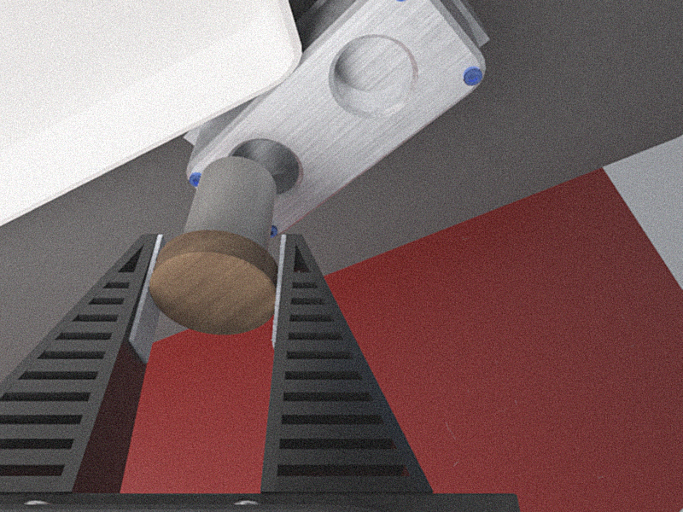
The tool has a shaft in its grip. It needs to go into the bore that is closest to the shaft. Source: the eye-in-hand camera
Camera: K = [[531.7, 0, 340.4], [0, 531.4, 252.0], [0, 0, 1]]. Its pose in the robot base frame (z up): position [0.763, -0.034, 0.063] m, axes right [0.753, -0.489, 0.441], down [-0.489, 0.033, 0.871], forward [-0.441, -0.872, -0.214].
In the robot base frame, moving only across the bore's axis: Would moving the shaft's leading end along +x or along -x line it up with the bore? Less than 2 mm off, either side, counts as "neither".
neither
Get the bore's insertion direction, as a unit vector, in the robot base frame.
[0.03, -0.64, -0.77]
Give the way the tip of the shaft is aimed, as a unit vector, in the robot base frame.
[0.03, -0.64, -0.77]
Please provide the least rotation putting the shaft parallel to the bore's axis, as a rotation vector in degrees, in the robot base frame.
[0, 0, 0]
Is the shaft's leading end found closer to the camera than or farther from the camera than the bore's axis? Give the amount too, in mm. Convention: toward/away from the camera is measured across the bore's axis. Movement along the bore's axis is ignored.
closer, 5.1 mm
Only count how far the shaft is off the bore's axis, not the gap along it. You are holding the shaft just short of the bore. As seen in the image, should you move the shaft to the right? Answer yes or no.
Yes
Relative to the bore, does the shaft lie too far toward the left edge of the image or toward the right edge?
It lies too far toward the left edge.
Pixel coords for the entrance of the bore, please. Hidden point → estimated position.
[264, 172]
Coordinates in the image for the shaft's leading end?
[239, 184]
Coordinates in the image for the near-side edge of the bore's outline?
[270, 143]
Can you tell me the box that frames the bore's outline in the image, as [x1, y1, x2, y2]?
[229, 142, 298, 198]
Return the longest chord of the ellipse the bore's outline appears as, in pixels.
70 px
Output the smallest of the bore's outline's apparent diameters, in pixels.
55 px
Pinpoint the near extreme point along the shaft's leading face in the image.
[243, 159]
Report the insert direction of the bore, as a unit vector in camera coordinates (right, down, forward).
[0.00, -0.71, 0.71]
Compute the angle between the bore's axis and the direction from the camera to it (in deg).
37°
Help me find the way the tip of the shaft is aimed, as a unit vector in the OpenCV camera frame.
[0.00, -0.71, 0.71]
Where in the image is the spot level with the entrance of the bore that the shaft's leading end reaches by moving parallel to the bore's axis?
[245, 155]
